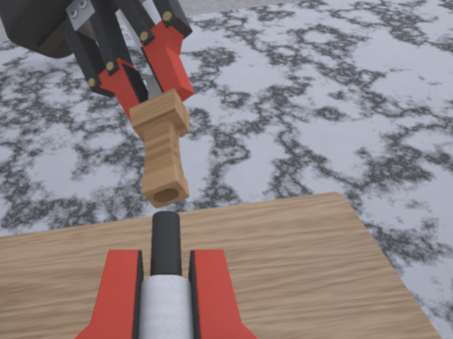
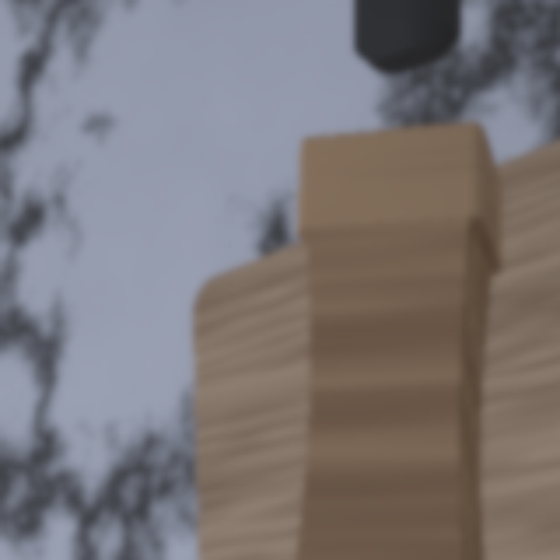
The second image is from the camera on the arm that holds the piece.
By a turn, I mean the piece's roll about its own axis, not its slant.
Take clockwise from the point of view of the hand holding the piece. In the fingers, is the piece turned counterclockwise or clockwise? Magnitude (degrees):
Counterclockwise, 12.8°
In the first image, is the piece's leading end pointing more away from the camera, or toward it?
Toward
